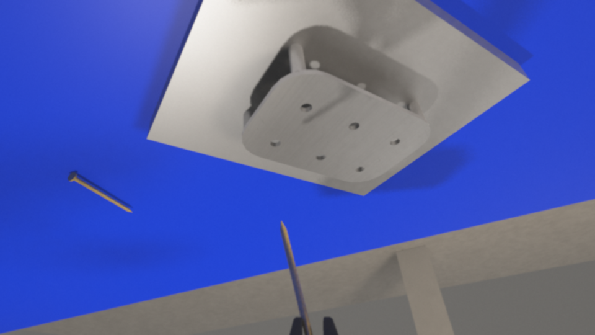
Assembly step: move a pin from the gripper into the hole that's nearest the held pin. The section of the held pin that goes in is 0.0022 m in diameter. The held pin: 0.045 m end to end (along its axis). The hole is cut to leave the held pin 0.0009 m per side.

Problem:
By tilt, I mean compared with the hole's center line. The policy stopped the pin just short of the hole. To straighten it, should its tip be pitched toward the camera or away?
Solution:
Its tip should be pitched toward the camera.
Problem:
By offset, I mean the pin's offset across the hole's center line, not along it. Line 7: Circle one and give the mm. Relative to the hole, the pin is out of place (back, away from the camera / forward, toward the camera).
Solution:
Back, away from the camera, 1.4 mm
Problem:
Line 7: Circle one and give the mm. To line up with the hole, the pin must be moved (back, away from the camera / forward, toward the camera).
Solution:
Forward, toward the camera, 1.4 mm
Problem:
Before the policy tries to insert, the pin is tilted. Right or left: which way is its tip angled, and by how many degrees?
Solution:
Left, 8 degrees
